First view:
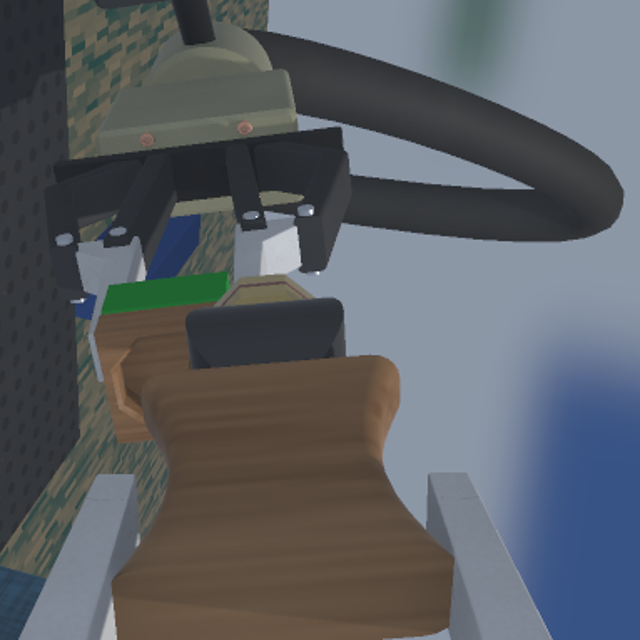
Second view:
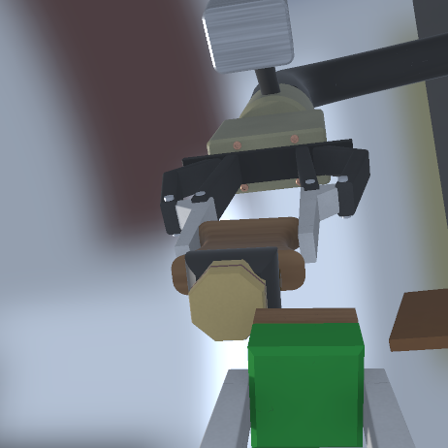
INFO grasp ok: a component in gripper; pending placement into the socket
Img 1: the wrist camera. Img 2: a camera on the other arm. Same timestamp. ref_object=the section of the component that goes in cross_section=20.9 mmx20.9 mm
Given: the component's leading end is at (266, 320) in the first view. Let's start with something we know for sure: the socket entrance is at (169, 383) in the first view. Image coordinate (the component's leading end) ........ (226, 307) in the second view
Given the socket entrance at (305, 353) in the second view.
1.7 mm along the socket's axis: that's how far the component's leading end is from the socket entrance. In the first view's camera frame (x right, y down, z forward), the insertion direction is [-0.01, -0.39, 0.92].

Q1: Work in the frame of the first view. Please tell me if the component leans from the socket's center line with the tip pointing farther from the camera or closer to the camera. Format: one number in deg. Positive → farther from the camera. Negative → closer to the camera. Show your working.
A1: If it were straight, the component would be seen about 29° from end-on
It's seen about 28° from end-on
Its rear end leans 29 - 28 = 1° closer to the camera, so its tip points farther from the camera
=> 1
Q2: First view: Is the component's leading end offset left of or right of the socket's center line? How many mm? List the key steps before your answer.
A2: Tip at (266, 320), socket at (169, 383)
Gap along the axis ≈ 1.7 mm
Pushed straight in, it lands at (266, 316)
Its miss has a component of 92.2 px right
Scale that way ≈ 4.9 px/mm
Offset = 92.2 / 4.9 = 18.8 mm
=> right, 18.8 mm
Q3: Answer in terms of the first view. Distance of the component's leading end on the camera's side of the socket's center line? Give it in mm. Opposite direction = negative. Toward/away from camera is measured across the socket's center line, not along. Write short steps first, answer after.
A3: The first view: tip at (266, 320), socket at (169, 383)
The second view: tip at (226, 307), socket at (305, 353)
Let g be the gap along the axis, d the offset away from the first view's camera, and s the offset to the right in the first view
s ≈ 18.8 mm
In the first view it looks -14.6 mm out along the axis: 0.54 g + 0.84 d - 0.08 s = -14.6
In the second view it looks 12.3 mm out along the axis: 0.46 g - 0.87 d - 0.17 s = 12.3
Solving: g = 1.9 mm, d = -16.8 mm
=> 16.8
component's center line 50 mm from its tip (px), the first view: (275, 478)
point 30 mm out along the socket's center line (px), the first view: (156, 476)
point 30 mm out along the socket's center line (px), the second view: (305, 310)
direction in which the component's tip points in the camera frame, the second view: [0.00, 0.26, -0.97]
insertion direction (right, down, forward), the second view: [-0.01, 0.25, -0.97]
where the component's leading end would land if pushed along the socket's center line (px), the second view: (225, 310)
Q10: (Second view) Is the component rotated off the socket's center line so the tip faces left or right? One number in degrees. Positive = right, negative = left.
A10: 1
